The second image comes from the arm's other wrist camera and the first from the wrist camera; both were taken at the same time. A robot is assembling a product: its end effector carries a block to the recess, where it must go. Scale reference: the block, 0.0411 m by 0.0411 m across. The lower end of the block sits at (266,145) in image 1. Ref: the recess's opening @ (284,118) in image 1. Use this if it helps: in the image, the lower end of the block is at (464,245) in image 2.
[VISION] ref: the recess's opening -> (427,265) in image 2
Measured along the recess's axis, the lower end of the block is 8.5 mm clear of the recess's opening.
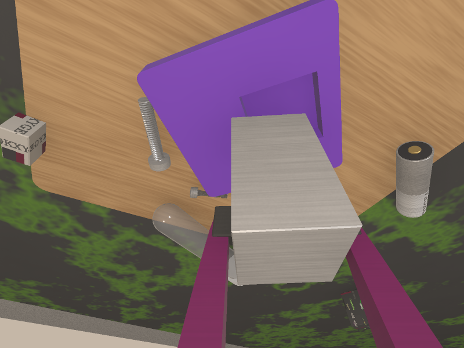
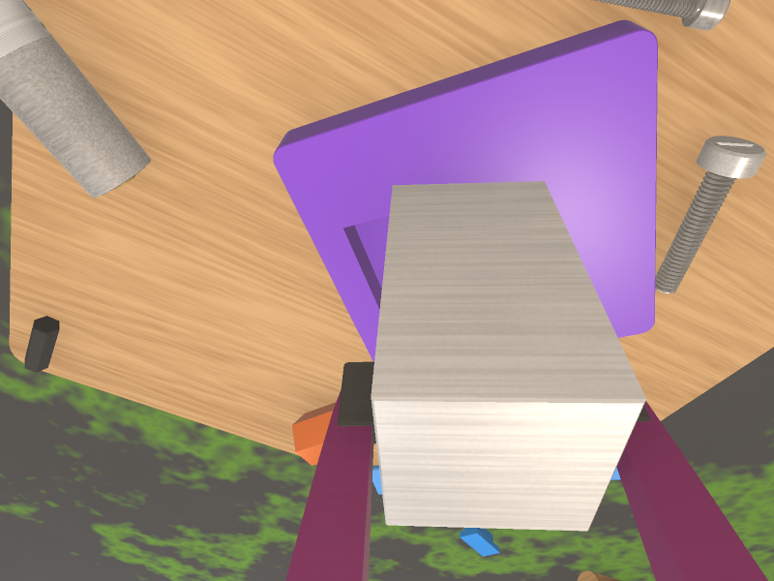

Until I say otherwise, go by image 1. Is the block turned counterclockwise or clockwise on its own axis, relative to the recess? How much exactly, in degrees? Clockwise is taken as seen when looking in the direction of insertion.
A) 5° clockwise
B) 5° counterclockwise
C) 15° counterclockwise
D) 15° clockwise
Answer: D
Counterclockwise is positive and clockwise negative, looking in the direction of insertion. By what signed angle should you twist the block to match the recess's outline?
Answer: +15°
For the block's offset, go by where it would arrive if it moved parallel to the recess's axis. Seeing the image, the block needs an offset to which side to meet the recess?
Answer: The right
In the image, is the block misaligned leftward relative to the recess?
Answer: Yes
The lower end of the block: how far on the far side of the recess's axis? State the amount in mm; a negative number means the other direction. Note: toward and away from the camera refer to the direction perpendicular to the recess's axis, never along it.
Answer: 9.6
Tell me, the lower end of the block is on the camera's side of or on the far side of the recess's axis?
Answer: Far side
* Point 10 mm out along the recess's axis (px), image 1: (287,126)
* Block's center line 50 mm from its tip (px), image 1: (279,209)
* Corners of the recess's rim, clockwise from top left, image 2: (343,228), (477,191), (503,300), (386,324)
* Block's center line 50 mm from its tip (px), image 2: (480,371)
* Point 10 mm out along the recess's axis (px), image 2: (427,284)
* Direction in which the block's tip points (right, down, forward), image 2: [0.05, -0.62, 0.78]
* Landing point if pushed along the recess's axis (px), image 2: (462,231)
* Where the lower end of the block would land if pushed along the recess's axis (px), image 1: (265,137)
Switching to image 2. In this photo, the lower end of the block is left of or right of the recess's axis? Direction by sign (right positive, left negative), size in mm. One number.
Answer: 12.0
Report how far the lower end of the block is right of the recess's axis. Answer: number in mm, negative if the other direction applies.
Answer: 12.0
